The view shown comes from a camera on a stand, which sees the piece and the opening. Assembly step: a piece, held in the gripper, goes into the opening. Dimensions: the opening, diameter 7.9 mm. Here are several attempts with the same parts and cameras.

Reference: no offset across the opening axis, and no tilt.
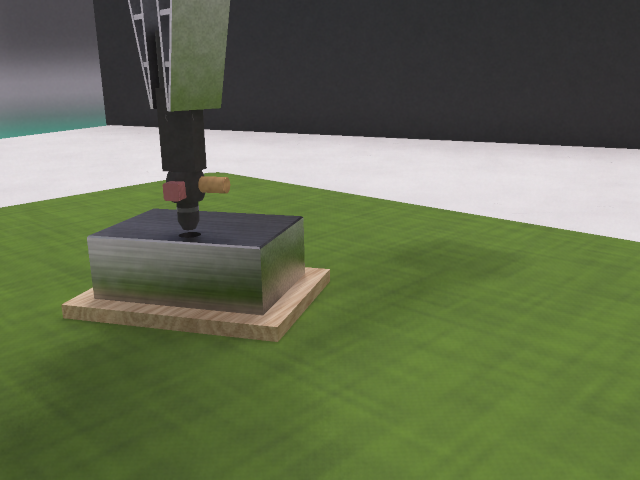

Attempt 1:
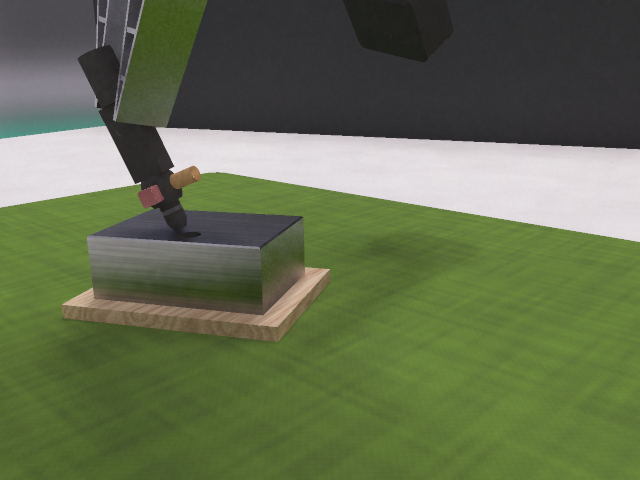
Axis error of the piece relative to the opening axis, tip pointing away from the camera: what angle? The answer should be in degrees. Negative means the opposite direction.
-7
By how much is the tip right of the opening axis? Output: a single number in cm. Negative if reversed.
-0.29
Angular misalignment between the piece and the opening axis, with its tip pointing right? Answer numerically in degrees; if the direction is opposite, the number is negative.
21
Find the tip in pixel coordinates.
(180, 228)
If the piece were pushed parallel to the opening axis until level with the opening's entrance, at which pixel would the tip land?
(181, 230)
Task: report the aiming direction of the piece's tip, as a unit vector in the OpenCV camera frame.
[0.40, 0.89, 0.21]

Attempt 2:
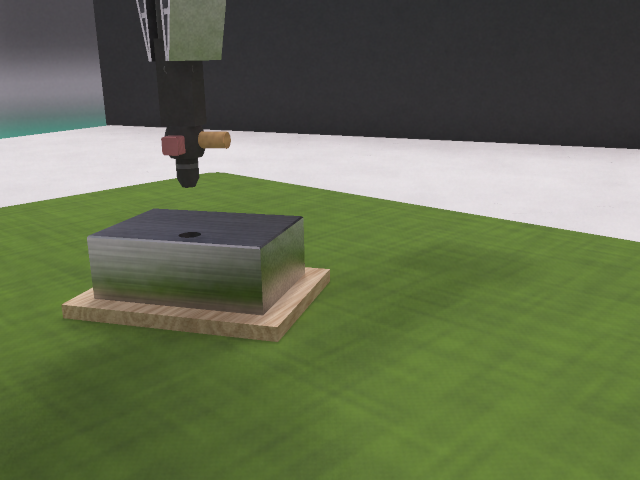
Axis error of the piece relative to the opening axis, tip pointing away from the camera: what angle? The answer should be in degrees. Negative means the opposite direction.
0
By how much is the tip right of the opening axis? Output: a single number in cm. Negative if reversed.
0.09
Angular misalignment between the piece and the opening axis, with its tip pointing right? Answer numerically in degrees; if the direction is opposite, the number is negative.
0
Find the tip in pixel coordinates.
(188, 186)
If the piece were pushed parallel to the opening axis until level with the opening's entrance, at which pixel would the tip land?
(192, 236)
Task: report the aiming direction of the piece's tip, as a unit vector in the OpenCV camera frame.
[0.02, 0.96, 0.27]

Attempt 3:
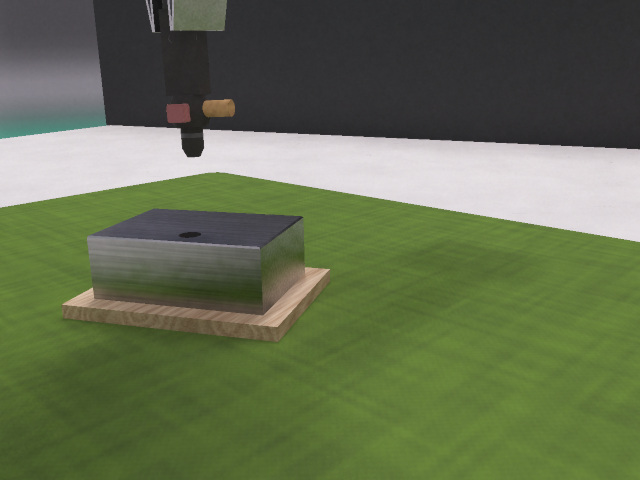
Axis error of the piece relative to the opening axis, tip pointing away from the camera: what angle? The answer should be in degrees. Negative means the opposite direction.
-3
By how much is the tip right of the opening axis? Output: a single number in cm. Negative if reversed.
0.34
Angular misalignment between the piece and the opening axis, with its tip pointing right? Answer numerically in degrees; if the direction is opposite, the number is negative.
1
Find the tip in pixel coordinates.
(193, 156)
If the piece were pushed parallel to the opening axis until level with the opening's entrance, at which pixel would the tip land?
(199, 232)
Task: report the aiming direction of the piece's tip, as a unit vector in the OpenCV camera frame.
[0.04, 0.97, 0.22]

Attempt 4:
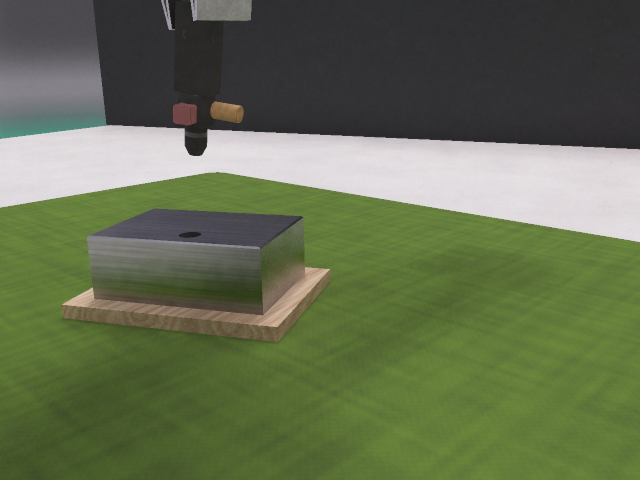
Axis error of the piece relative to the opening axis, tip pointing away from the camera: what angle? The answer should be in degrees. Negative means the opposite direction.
8
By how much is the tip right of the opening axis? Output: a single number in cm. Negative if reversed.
0.39
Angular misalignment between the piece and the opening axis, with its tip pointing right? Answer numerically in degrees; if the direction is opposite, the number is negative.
-6
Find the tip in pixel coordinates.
(195, 154)
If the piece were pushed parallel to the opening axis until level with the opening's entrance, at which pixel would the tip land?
(201, 235)
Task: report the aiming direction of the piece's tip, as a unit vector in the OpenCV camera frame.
[-0.10, 0.92, 0.39]

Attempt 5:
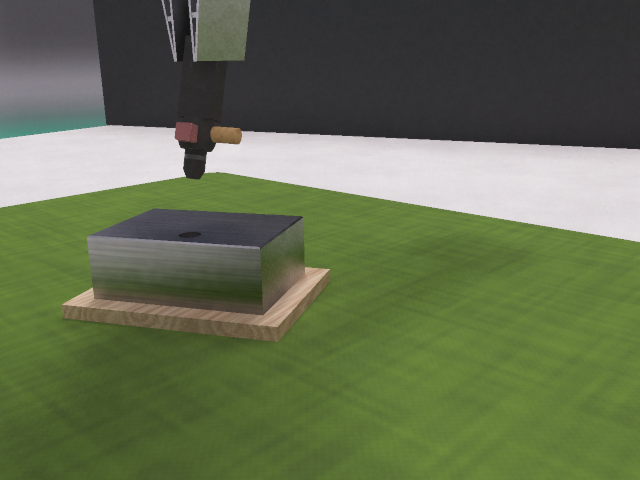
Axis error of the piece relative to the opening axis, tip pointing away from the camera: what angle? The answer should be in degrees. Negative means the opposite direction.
-11
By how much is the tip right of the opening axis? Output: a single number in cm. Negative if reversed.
0.26
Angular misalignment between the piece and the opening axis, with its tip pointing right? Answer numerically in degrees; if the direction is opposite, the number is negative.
-10
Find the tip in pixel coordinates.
(193, 178)
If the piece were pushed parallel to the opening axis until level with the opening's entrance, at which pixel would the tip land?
(197, 232)
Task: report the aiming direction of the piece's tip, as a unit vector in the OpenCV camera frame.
[-0.11, 0.99, 0.04]

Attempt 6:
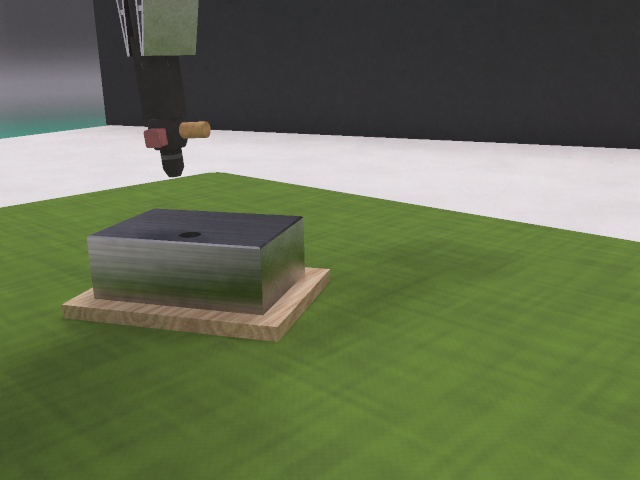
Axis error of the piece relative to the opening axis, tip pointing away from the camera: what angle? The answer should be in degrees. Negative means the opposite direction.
1
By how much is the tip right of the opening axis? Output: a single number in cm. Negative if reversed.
-0.35
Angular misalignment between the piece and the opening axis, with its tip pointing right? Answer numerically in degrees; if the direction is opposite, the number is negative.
4
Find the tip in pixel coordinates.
(174, 175)
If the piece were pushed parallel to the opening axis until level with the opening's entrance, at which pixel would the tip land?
(179, 228)
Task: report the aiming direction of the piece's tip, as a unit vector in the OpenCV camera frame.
[0.09, 0.95, 0.30]
